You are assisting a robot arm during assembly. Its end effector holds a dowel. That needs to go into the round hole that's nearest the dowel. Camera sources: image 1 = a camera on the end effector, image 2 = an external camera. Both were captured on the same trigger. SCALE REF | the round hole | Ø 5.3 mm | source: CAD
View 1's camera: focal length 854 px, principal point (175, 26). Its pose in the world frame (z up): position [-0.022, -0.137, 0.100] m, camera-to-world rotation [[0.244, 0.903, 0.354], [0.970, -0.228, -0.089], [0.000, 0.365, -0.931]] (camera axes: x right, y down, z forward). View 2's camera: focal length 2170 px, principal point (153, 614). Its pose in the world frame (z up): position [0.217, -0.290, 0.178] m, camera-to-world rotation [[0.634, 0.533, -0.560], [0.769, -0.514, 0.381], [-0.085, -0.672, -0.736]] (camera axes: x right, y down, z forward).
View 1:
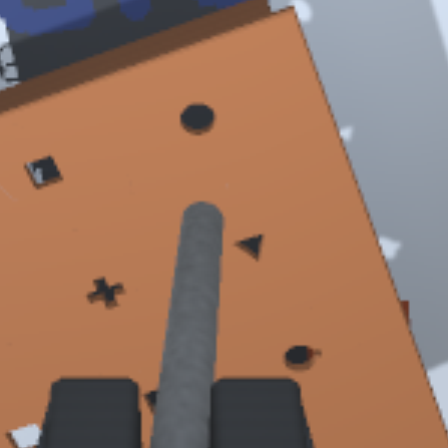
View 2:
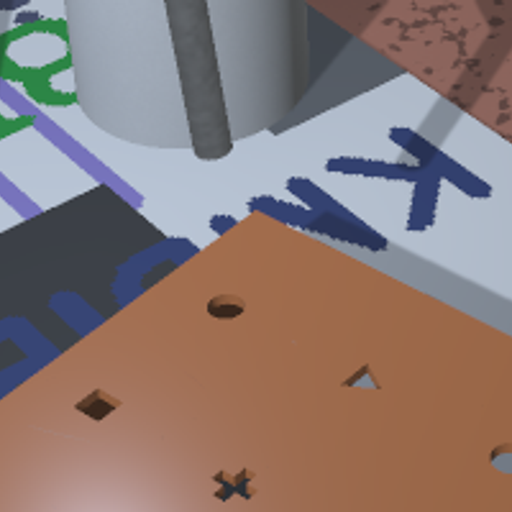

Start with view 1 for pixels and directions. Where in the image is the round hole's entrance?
(198, 119)
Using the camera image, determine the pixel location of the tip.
(202, 220)
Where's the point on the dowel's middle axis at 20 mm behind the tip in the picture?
(191, 332)
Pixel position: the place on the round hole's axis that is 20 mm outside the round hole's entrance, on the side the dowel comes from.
(201, 193)
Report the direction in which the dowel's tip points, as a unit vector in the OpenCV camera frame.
[0.08, -0.34, 0.94]
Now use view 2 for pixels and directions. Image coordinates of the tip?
(213, 148)
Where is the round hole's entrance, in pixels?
(226, 306)
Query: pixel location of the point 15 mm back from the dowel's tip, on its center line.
(194, 48)
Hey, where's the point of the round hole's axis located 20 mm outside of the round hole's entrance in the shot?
(216, 186)
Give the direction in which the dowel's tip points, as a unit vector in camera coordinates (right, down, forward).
[0.17, 0.66, 0.73]
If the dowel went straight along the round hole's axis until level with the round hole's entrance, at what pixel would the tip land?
(225, 306)
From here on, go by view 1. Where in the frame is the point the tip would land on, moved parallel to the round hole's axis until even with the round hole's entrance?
(197, 118)
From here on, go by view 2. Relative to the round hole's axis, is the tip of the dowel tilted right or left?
Right
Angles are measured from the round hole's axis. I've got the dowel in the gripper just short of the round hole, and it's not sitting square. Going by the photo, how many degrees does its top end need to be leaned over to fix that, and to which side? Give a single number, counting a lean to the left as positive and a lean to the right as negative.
-5°
